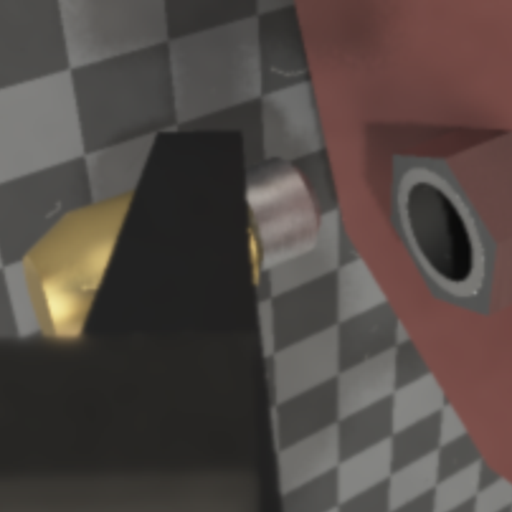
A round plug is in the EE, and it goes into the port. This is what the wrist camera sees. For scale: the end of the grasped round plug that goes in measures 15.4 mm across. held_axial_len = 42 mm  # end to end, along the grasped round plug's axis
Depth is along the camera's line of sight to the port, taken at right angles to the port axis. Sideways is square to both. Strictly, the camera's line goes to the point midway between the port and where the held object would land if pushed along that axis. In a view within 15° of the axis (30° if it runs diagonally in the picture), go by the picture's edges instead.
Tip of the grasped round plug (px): (301, 199)
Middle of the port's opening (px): (438, 231)
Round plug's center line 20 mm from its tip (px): (187, 244)
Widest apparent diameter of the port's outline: 108 px
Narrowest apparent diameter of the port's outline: 51 px
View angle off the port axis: 60°
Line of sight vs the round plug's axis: 63°
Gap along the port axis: 16.6 mm
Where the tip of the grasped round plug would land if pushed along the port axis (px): (387, 165)
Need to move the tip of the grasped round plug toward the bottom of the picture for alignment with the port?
Yes
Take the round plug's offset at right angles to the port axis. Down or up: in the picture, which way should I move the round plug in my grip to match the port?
down
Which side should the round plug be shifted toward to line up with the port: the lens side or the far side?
the lens side
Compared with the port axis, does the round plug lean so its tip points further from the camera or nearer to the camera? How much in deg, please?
4° further
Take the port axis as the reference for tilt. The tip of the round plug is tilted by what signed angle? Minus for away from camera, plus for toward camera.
-4°
